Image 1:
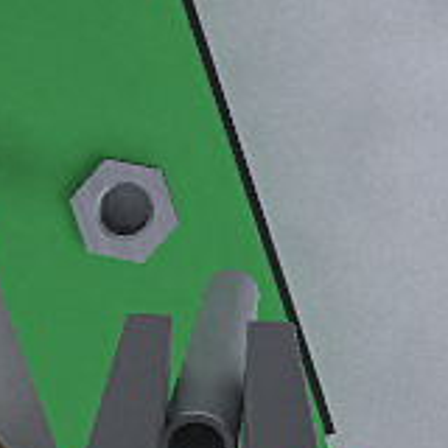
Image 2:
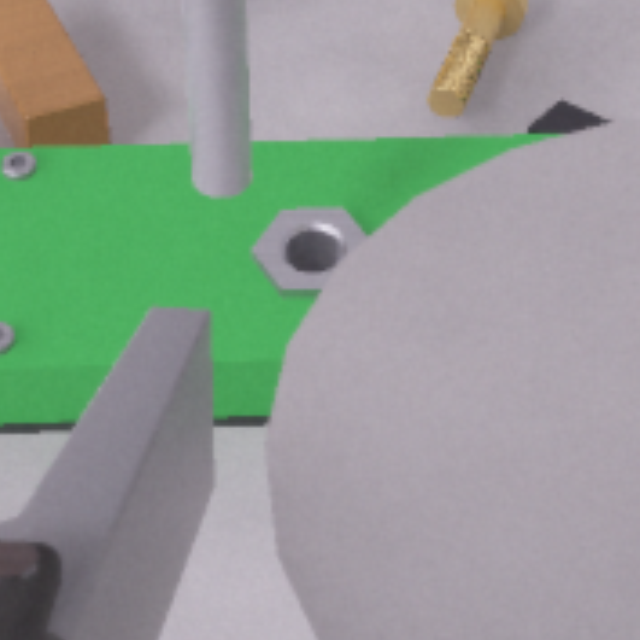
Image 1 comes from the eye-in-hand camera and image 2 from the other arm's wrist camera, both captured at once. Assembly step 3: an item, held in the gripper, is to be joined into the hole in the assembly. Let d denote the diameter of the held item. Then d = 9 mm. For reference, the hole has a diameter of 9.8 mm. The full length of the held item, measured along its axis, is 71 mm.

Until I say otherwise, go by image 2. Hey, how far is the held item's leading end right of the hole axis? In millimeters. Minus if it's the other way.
-13.9
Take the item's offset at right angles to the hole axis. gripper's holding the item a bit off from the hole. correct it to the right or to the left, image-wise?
to the right
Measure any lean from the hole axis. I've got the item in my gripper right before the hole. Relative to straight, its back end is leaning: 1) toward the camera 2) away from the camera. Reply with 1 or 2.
2
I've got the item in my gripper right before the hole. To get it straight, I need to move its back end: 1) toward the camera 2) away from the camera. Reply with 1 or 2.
1
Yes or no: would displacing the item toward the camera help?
No
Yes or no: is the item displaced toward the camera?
Yes
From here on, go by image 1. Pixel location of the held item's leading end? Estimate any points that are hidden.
(231, 295)
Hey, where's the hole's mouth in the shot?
(124, 211)
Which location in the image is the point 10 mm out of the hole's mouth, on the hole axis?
(119, 221)
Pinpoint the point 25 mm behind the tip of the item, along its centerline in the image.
(221, 337)
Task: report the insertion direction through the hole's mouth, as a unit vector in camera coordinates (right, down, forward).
[0.09, -0.17, 0.98]
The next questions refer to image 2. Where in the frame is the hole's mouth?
(313, 247)
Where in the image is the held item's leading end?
(222, 177)
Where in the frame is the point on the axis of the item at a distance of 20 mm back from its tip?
(217, 74)
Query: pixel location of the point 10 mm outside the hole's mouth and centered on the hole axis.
(312, 207)
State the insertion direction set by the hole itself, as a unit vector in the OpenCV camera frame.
[-0.01, 0.70, 0.71]
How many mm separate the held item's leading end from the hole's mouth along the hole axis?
35.3 mm
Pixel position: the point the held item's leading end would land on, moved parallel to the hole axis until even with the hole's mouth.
(234, 326)
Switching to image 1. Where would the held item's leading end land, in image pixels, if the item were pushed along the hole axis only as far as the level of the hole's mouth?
(230, 249)
